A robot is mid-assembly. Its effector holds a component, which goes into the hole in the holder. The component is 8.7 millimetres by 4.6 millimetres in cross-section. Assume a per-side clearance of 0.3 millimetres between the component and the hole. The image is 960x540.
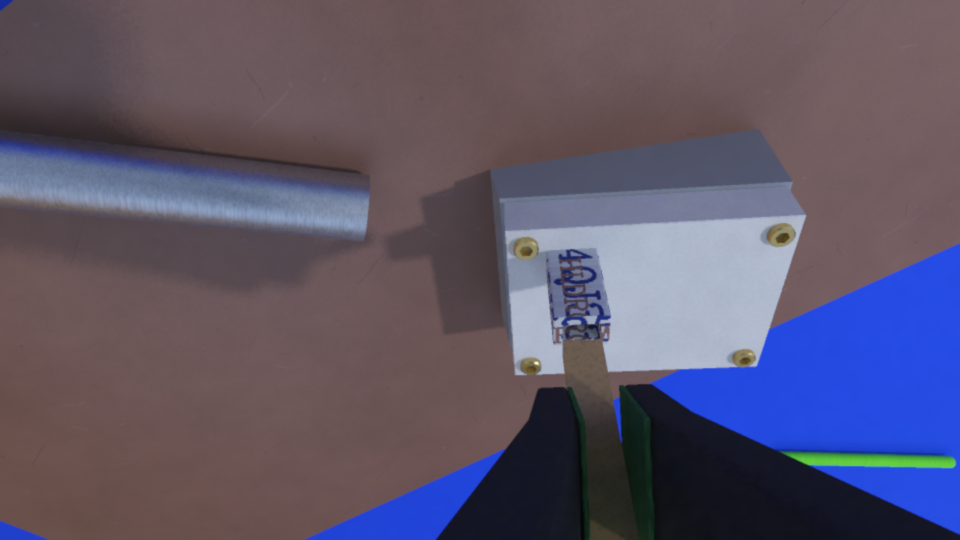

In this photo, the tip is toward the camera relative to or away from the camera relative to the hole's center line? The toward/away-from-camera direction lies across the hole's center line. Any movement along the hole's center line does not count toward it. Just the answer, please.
toward
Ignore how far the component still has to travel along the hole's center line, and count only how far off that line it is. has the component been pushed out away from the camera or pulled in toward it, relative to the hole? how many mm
pulled in toward the camera, 8 mm
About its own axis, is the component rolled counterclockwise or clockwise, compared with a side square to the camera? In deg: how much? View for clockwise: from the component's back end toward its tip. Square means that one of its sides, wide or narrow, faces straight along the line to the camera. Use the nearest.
clockwise, 7°
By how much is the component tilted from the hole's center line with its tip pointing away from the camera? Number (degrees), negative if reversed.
0
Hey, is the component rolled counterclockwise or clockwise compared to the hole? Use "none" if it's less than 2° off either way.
none
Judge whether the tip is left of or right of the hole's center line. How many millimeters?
0 mm
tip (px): [581, 345]
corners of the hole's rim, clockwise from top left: [562, 325], [601, 323], [600, 338], [562, 339]
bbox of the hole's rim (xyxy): [562, 323, 601, 339]
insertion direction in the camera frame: [0.02, -0.66, 0.76]
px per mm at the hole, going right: 4.1
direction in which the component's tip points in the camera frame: [0.02, -0.66, 0.75]
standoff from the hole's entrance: 12 mm
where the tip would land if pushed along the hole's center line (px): [576, 308]
